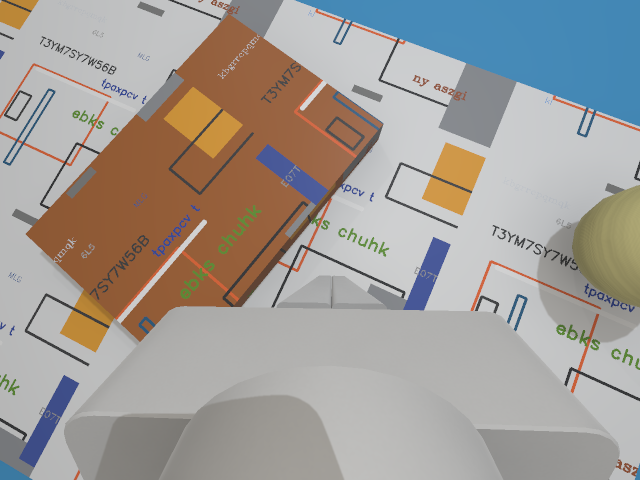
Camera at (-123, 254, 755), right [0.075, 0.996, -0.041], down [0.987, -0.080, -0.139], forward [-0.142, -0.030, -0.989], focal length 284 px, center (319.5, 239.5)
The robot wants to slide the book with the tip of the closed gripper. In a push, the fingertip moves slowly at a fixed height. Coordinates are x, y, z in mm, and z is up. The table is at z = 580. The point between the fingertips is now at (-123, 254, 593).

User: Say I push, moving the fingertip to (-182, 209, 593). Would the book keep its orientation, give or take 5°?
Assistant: No.
